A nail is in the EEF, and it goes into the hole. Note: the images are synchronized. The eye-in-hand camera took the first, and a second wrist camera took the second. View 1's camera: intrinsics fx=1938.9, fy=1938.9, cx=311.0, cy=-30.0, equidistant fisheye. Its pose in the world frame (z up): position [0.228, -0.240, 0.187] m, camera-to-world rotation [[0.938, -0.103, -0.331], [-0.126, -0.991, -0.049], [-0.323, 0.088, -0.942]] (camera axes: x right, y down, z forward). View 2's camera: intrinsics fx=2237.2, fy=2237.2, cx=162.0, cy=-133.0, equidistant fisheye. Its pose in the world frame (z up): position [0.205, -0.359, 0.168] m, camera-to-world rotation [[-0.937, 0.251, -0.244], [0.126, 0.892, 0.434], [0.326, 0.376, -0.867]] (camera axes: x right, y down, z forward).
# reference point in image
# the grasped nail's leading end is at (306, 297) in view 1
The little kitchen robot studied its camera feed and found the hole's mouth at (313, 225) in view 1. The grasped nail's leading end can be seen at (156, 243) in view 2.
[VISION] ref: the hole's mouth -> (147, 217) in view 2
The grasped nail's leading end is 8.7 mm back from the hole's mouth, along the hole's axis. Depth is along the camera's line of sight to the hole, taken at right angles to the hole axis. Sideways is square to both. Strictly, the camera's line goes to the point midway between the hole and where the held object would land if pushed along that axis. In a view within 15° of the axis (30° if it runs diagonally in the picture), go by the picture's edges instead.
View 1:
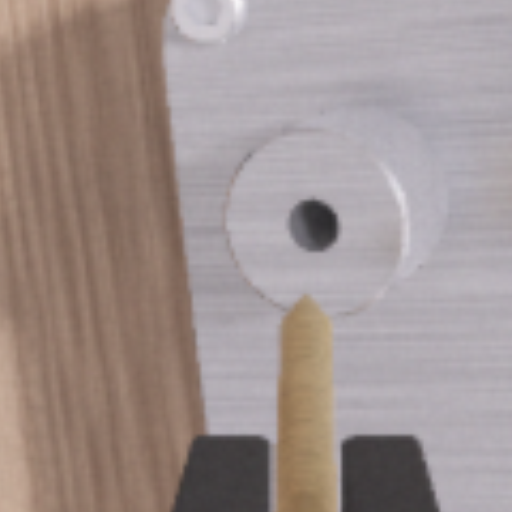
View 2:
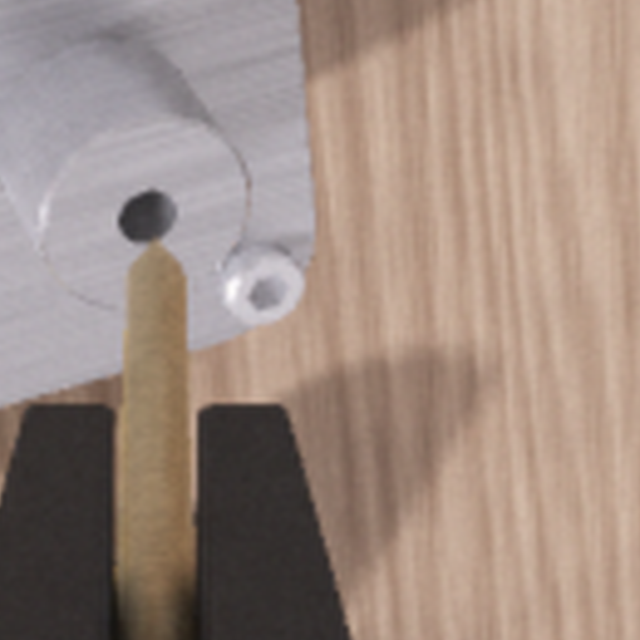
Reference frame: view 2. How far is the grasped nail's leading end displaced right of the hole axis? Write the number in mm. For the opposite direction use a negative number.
-0.5

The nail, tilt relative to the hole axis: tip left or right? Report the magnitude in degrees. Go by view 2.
Right, 12°

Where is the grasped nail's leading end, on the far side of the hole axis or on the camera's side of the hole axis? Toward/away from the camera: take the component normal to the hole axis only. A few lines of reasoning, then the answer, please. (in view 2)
View 2: tip at (156, 243), hole at (147, 217)
View 1: tip at (306, 297), hole at (313, 225)
Let g be the gap along the axis, d the offset away from view 2's camera, and s the offset to the right in view 2
s ≈ -0.5 mm
In view 2 it looks 1.8 mm out along the axis: 0.6 g + 0.8 d = 1.8
In view 1 it looks 4.3 mm across the axis (down is positive): -0.99 d - 0.15 s = 4.3
Solving: g = 8.7 mm, d = -4.3 mm
Answer: Camera's side

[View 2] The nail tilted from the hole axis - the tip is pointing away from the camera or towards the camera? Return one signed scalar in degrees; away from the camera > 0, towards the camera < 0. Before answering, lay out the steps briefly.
Tip at (156, 243)
30 mm back along its center line: (155, 464)
If it were straight, that would be at (328, 513)
The difference has a component of 109.4 px towards the camera
At about 12.83 px/mm, that's 109.4 / 12.83 = 8.5 mm
Its rear end leans asin(8.5 / 30) = 16° that way, so its tip points away from the camera
Answer: 16
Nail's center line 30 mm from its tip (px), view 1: (305, 489)
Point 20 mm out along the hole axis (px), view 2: (248, 374)
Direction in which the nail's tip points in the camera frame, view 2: [0.00, -0.25, 0.97]
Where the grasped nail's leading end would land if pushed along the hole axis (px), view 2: (116, 179)
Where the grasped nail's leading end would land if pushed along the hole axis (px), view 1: (340, 271)

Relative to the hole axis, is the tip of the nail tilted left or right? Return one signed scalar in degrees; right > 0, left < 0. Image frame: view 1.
-19

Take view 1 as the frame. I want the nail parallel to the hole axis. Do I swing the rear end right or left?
Left
